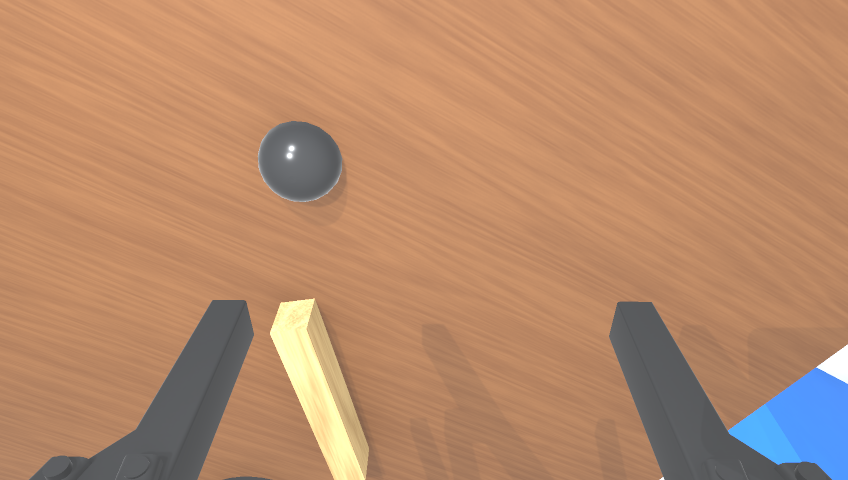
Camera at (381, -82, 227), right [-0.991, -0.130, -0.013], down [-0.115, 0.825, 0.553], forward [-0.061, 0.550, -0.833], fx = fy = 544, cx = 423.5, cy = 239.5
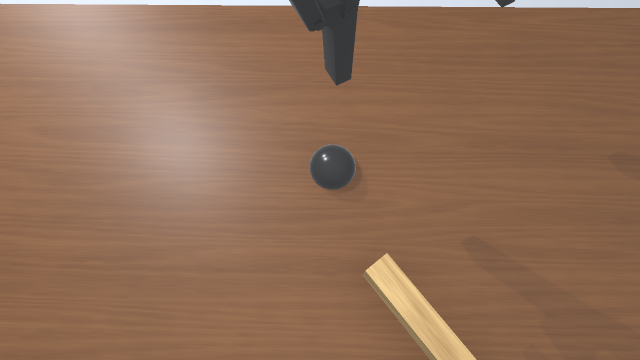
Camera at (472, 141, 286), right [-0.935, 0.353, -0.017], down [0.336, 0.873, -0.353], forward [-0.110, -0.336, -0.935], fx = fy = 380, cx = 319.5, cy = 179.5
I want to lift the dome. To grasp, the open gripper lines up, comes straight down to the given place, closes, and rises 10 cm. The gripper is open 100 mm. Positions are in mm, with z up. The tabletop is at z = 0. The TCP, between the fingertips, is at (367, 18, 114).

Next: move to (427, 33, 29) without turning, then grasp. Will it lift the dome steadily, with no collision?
No.

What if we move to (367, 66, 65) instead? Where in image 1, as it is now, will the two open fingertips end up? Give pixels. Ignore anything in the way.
(290, 323) and (540, 324)

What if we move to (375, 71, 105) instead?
(242, 412) and (534, 415)

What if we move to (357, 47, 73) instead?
(313, 304) and (584, 305)

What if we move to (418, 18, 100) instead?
(88, 267) and (429, 268)
